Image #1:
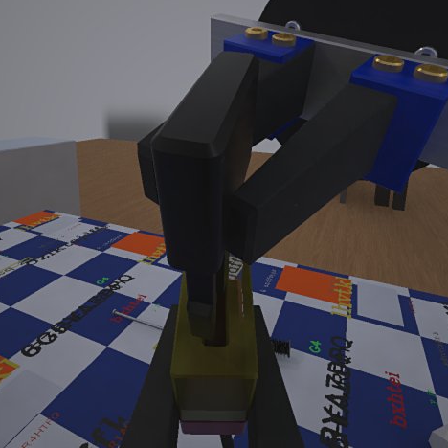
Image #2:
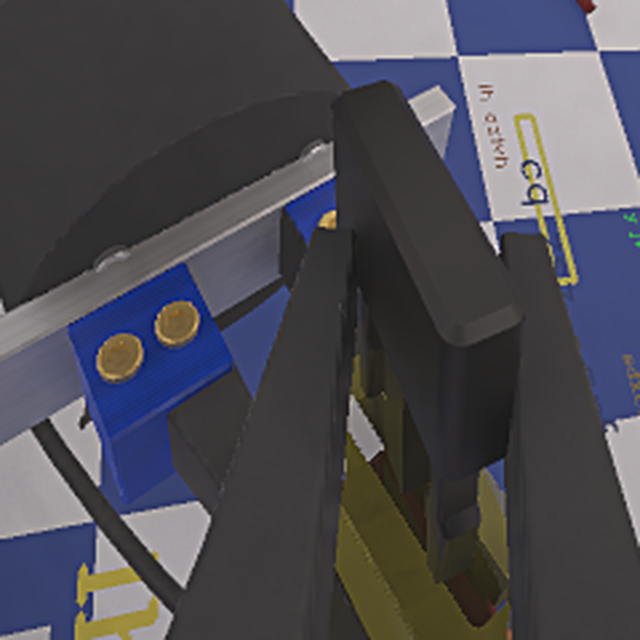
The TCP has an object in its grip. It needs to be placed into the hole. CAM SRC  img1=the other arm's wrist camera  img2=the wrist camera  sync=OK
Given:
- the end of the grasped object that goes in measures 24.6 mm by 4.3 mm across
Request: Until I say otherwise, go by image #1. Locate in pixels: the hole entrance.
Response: (216, 283)

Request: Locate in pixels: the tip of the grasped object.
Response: (215, 284)

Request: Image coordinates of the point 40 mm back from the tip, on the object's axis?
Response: (218, 116)

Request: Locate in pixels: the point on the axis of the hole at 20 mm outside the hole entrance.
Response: (218, 222)

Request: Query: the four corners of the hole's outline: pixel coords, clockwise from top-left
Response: (206, 237), (228, 237), (229, 346), (200, 346)

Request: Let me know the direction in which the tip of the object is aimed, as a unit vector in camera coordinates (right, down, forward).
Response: [-0.02, 0.80, 0.60]

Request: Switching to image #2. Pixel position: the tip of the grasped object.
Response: (411, 465)

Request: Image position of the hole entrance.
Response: (420, 496)

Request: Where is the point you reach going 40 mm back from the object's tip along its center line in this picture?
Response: (416, 219)

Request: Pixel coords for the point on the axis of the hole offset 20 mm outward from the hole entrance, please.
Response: (422, 390)

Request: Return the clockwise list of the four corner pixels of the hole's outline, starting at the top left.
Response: (338, 414), (376, 386), (517, 592), (475, 633)

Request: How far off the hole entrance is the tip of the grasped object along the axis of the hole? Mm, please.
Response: 3.0 mm

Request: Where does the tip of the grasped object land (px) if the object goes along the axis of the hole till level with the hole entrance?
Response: (411, 480)

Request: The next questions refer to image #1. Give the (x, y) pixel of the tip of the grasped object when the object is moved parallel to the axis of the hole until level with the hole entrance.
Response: (215, 291)

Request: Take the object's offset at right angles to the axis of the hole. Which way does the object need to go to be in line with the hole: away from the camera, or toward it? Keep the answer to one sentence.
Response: It needs to go away from the camera.

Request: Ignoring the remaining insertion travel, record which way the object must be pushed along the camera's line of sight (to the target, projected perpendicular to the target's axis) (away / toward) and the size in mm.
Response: Away, 1.9 mm

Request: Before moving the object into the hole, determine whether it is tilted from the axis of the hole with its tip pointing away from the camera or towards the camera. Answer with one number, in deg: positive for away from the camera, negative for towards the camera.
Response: 0.0

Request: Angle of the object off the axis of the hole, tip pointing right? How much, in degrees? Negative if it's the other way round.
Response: 0.3

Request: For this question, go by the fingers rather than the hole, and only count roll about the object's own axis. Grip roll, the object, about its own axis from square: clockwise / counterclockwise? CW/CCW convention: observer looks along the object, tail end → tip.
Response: Counterclockwise

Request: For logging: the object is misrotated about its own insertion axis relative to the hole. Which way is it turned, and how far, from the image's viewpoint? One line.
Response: clockwise 12.8 degrees

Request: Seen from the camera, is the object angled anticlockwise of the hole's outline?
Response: No

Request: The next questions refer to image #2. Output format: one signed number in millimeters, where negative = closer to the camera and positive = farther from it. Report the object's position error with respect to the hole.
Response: 1.6

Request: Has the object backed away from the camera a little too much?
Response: Yes
